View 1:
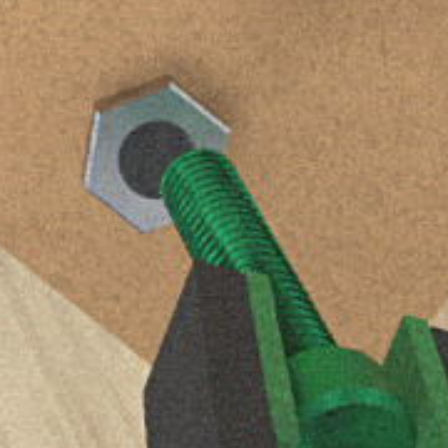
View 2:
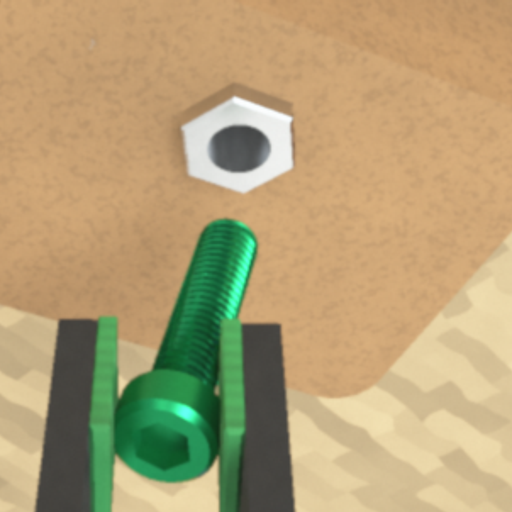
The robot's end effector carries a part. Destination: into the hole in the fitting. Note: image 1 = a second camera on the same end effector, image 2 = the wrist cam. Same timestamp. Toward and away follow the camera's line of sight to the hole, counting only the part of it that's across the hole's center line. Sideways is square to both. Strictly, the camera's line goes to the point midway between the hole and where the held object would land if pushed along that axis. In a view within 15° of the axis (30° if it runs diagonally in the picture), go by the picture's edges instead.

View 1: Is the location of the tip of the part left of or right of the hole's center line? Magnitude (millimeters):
Right, 2.8 mm

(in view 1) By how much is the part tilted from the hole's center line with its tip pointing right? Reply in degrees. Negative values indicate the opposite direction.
-2

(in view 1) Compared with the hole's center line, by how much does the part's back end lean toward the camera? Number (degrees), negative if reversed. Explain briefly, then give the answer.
If it were straight, the part would be seen about 20° from end-on
It's seen about 36° from end-on
Its back end leans 36 - 20 = 16° away from the camera, so its tip points toward the camera
=> -16

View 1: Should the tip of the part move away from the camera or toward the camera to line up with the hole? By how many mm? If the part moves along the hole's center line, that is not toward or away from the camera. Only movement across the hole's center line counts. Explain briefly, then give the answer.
View 1: tip at (197, 182), hole at (157, 160)
View 2: tip at (229, 242), hole at (239, 149)
Let g be the gap along the axis, d the offset away from view 1's camera, and s the offset to the right in view 1
s ≈ 2.8 mm
In view 1 it looks 3.4 mm out along the axis: 0.32 g + 0.95 d - 0.02 s = 3.4
In view 2 it looks 11.7 mm out along the axis: 0.67 g - 0.59 d + 0.45 s = 11.7
Solving: g = 14.5 mm, d = -1.2 mm
=> Away, 1.2 mm
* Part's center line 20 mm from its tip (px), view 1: (263, 306)
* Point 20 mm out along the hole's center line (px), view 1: (185, 225)
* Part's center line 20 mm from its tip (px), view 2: (197, 337)
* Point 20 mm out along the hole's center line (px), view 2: (240, 259)
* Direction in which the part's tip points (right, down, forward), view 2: [0.22, -0.68, 0.70]
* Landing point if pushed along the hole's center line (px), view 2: (228, 164)
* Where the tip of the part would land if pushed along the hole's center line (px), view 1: (176, 138)
